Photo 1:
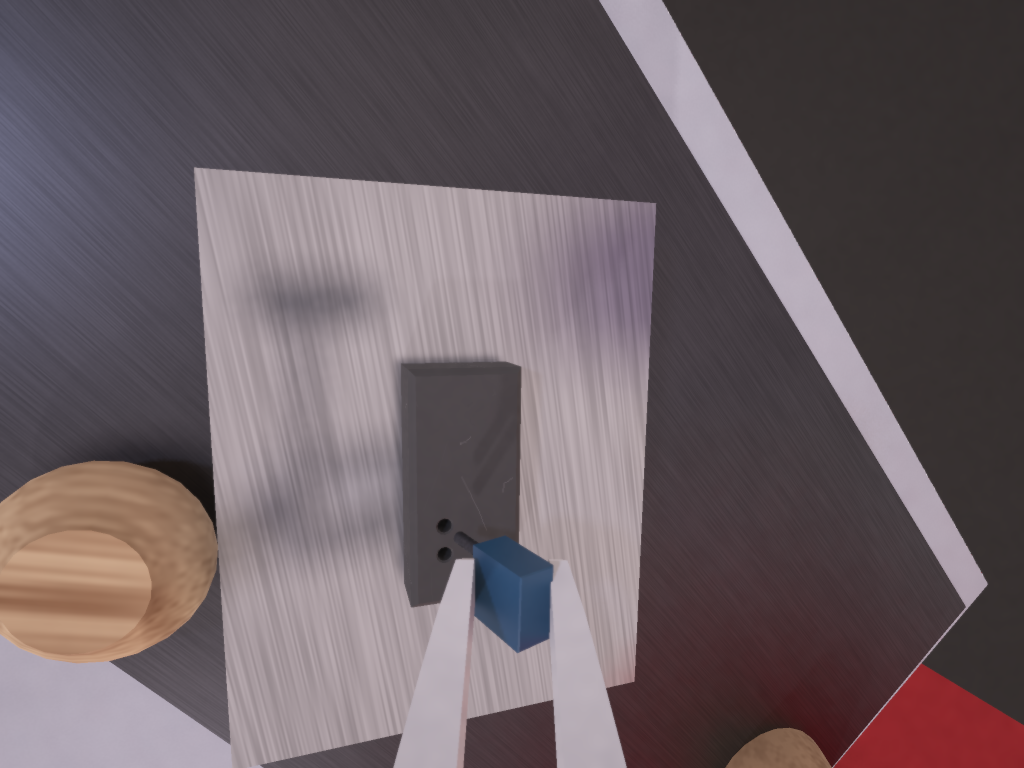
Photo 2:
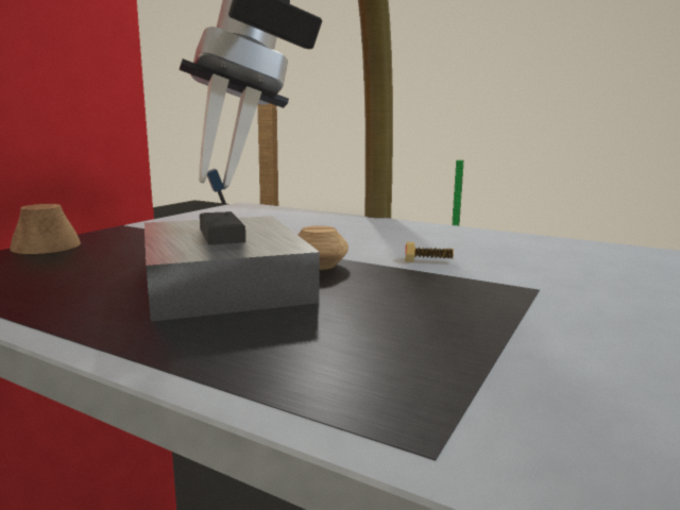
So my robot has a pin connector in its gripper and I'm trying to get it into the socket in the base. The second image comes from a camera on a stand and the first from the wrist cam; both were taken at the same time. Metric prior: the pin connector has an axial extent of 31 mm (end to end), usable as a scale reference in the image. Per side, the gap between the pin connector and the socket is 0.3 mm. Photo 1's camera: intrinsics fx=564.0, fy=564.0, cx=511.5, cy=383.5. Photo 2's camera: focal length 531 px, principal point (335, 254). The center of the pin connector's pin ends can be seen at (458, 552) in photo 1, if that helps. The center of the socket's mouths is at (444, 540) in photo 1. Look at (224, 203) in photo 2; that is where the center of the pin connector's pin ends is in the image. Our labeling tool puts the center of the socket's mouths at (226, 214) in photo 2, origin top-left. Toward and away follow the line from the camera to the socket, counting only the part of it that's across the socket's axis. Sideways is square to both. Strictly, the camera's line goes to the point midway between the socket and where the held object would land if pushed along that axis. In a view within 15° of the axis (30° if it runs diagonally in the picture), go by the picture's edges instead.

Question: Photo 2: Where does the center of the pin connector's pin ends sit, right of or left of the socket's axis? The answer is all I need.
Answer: Left
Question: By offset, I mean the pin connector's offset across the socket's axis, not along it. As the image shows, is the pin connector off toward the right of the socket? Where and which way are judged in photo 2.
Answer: No
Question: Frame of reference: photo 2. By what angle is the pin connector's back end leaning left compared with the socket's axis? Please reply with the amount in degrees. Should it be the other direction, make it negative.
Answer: 19
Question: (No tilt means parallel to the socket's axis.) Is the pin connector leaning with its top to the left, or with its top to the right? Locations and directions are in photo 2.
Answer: Top to the left
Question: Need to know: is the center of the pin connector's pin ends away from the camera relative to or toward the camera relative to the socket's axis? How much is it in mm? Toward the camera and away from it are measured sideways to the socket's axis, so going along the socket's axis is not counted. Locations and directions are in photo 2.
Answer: 1.3 mm toward
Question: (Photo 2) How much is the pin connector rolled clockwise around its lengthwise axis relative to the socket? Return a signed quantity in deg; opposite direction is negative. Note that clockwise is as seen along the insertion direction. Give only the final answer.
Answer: 0
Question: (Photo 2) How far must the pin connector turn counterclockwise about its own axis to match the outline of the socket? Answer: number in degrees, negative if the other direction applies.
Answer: 0
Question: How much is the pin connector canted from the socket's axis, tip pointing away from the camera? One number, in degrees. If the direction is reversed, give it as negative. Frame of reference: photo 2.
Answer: 1
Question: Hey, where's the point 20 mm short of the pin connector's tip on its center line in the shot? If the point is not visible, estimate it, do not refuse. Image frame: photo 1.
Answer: (505, 586)
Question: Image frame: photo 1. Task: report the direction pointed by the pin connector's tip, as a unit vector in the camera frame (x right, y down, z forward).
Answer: [-0.60, -0.15, 0.79]
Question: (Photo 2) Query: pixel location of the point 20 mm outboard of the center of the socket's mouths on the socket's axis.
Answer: (225, 192)
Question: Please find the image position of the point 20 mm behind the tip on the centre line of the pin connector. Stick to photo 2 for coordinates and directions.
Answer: (215, 182)
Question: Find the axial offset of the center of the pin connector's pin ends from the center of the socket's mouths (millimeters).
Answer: 10.5
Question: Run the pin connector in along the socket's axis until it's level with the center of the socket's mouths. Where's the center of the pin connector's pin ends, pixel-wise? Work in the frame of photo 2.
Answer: (224, 215)
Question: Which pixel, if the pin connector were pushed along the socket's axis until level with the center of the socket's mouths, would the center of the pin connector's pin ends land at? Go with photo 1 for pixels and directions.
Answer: (450, 536)
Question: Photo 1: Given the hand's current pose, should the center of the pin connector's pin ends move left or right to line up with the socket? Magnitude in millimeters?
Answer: 1.7 mm left
